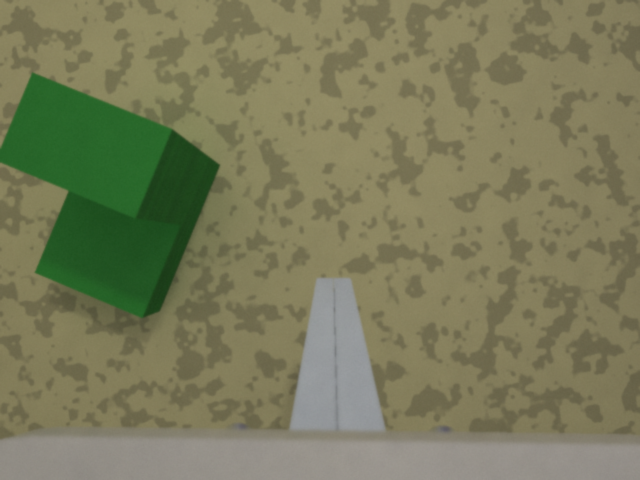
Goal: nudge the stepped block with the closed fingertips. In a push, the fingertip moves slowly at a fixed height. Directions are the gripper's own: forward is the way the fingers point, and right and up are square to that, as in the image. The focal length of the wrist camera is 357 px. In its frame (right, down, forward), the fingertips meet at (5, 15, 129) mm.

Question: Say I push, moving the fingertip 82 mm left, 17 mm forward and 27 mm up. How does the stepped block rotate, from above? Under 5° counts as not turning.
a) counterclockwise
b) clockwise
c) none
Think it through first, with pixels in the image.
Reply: The push goes from (333, 282) to (110, 193).
In the image, it goes mostly left.
The center of mass is at (124, 190). Projected to the push's height, it's at (86, 180).
The push's line passes through the center of mass.
Pushing left, through the center of mass, slides it with almost no turn.
Answer: c
